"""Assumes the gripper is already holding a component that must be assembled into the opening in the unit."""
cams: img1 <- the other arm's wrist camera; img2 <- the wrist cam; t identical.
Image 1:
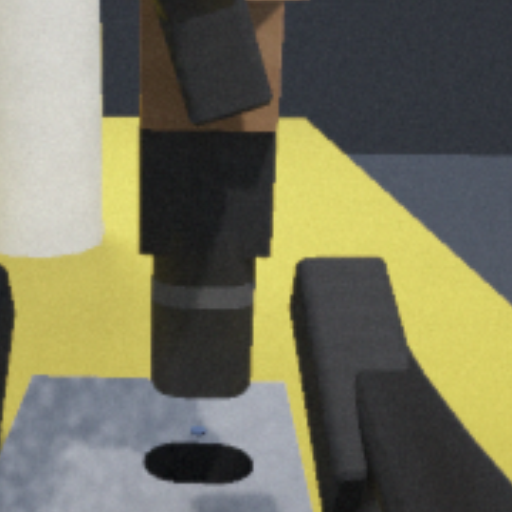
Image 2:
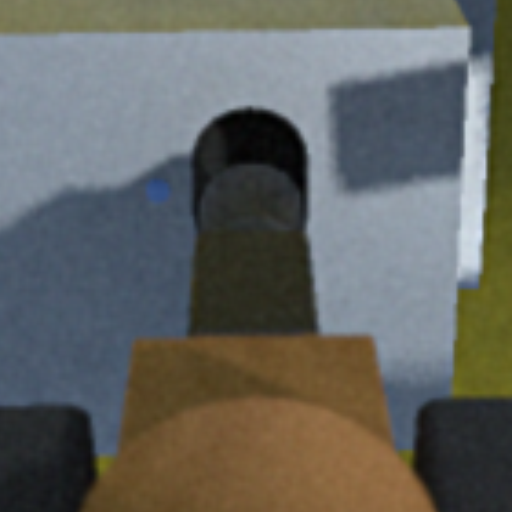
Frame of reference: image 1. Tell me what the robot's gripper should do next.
It's lined up and straight, so slide it straight in.

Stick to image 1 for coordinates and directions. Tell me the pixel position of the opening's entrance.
(198, 462)

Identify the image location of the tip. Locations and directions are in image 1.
(200, 384)

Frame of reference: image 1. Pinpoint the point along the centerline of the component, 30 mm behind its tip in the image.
(207, 143)

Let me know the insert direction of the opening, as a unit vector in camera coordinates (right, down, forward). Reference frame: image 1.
[-0.01, 0.96, 0.29]

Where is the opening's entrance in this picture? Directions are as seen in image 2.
(250, 188)

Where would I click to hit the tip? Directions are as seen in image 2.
(251, 237)

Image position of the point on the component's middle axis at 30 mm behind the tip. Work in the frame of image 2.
(255, 428)

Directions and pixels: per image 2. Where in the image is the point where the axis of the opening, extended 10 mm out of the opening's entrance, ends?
(251, 233)

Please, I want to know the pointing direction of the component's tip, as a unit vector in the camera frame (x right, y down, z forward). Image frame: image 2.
[-0.02, -0.45, 0.89]

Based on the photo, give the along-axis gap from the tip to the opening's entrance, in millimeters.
10.8 mm

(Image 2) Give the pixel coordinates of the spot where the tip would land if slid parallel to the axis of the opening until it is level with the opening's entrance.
(250, 188)

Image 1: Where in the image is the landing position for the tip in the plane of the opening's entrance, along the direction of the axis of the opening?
(198, 462)

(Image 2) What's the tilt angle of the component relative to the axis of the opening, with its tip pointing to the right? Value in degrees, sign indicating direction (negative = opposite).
0
